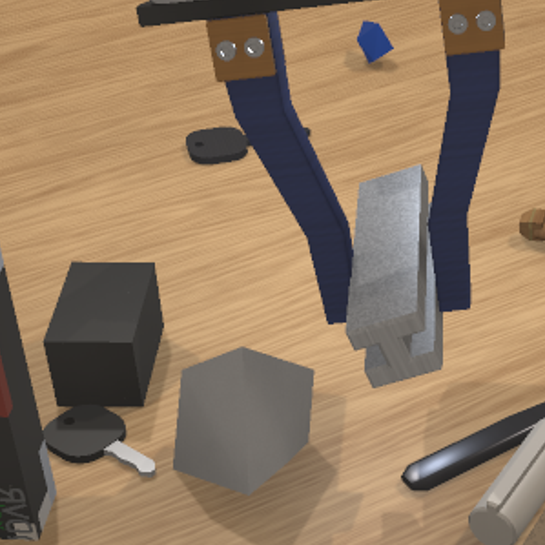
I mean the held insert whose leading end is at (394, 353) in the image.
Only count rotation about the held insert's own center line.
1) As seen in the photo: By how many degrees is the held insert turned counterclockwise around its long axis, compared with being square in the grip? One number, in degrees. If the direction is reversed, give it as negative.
12

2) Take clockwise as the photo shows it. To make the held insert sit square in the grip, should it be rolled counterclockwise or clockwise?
clockwise
